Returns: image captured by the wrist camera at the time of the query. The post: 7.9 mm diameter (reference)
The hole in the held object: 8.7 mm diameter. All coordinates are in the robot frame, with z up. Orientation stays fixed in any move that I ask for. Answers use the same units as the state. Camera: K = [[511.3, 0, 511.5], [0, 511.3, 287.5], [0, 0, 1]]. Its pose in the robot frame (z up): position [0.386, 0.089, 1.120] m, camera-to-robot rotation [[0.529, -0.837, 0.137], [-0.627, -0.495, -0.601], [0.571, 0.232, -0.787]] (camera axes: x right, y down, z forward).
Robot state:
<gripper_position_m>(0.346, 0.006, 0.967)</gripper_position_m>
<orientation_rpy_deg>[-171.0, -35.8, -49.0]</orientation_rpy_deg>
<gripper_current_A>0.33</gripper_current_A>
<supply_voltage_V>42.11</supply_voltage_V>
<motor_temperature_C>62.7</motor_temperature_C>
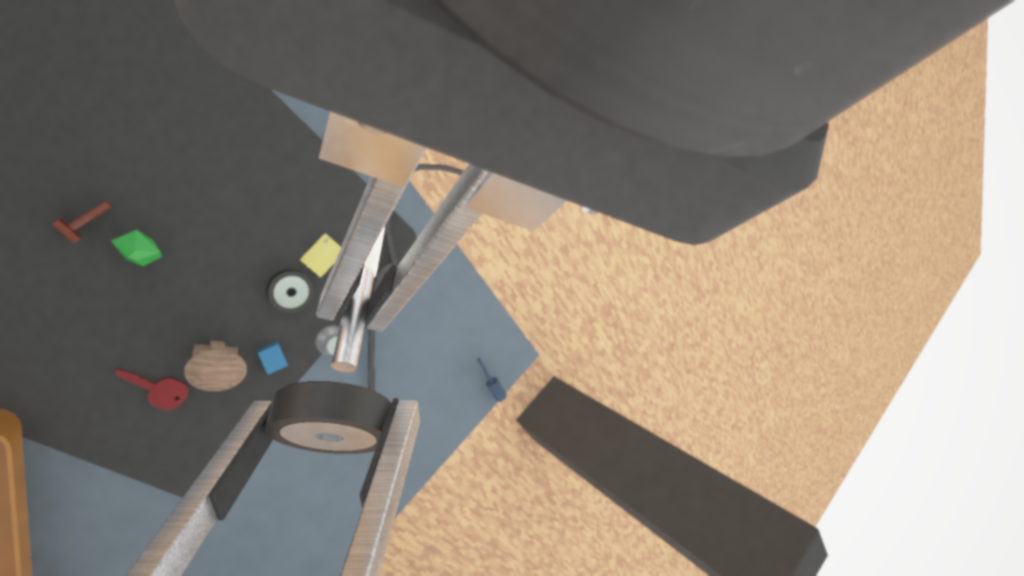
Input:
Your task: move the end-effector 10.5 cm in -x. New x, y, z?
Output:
(0.241, 0.006, 0.967)

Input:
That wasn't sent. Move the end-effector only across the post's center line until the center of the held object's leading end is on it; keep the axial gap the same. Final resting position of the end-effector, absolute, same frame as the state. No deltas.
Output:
(0.348, 0.008, 0.969)
